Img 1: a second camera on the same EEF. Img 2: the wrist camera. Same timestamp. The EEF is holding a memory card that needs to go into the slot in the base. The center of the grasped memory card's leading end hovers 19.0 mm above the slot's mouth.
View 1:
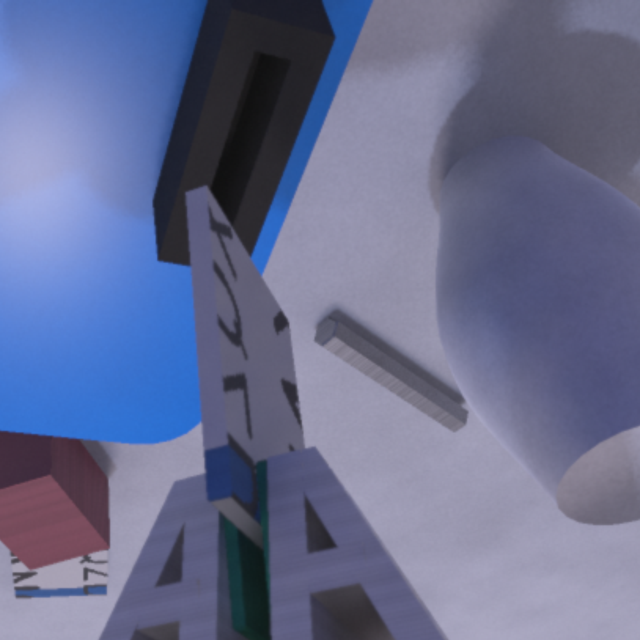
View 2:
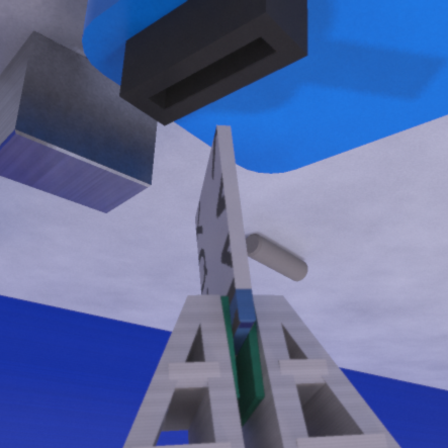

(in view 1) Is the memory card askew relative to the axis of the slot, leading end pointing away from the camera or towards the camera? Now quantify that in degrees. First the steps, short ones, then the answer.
Leading end at (242, 261)
20 mm back along its center line: (259, 428)
If it were straight, that would be at (267, 403)
The difference has a component of 27.4 px away from the camera
At about 7.1 px/mm, that's 27.4 / 7.1 = 3.9 mm
Its tail end leans asin(3.9 / 20) = 11° that way, so its leading end points towards the camera
=> towards, 11°
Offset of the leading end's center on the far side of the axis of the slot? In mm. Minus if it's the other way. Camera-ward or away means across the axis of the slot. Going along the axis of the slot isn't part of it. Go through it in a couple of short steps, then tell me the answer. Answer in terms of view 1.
View 1: leading end at (242, 261), slot at (238, 159)
View 2: leading end at (210, 176), slot at (208, 77)
Let g be the gap along the axis, d the offset away from view 1's camera, and s the offset to the right in view 1
s ≈ -1.7 mm
In view 1 it looks 10.1 mm out along the axis: 0.55 g + 0.83 d + 0.01 s = 10.1
In view 2 it looks 15.4 mm out along the axis: 0.78 g - 0.59 d - 0.22 s = 15.4
Solving: g = 19.0 mm, d = -0.4 mm
=> -0.4
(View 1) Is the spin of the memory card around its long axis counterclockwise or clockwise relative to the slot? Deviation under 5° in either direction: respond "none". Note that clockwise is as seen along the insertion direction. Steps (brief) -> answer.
Across its leading end, its midline runs from (233, 264) to (251, 259)
Matched to the slot, that would run from (232, 260) to (251, 263)
So it's rolled about 40° counterclockwise
=> counterclockwise
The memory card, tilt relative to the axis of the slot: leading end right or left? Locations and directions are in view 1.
right
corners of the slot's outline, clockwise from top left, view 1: (255, 51), (291, 61), (224, 249), (193, 243)
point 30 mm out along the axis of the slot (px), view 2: (198, 234)
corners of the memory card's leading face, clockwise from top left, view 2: (216, 124), (230, 124), (206, 217), (194, 217)
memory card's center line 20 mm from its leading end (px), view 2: (221, 282)
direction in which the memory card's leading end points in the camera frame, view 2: [-0.10, -0.87, 0.48]
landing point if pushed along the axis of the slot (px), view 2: (216, 81)
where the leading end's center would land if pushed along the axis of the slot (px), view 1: (224, 159)
